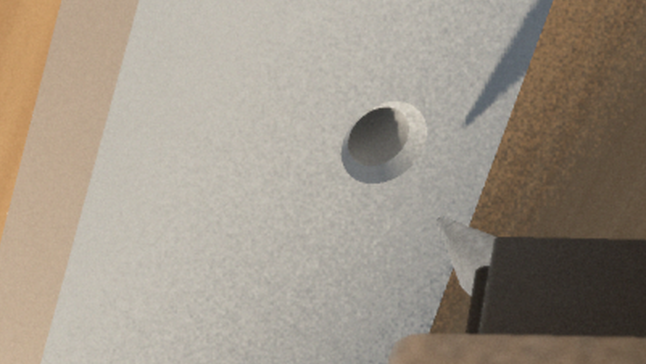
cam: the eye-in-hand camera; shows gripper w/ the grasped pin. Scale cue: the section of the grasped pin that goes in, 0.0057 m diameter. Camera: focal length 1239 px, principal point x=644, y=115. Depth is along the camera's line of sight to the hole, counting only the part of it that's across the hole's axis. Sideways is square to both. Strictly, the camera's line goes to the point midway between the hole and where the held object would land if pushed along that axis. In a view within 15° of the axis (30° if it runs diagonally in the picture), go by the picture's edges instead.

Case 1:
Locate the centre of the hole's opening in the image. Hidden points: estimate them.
x=384, y=143

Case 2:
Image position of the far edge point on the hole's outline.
x=402, y=161

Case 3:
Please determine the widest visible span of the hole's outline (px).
68 px

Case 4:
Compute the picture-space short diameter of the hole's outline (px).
51 px

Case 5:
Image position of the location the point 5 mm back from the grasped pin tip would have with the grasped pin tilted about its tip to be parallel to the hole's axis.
x=467, y=248

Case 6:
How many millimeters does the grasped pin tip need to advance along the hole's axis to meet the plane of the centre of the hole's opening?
5.8 mm

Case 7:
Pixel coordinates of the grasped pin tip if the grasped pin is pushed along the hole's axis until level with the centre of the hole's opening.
x=411, y=189

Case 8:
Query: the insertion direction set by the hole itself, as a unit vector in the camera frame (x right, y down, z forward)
[-0.59, -0.45, 0.67]

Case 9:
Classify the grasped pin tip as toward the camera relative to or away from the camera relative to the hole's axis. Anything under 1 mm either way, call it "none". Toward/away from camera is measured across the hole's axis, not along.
Away

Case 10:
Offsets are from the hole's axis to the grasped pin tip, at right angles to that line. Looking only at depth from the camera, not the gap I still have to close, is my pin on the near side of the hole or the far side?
It's on the far side.

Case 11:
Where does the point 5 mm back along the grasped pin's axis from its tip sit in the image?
x=466, y=246

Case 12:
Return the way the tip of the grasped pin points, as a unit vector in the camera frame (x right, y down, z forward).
[-0.59, -0.42, 0.69]

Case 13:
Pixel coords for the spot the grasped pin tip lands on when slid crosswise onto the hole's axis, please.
x=413, y=173

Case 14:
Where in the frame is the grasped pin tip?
x=440, y=220

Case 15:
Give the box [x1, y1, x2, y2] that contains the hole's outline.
[353, 113, 415, 172]

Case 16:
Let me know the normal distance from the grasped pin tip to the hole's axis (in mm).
6.8 mm
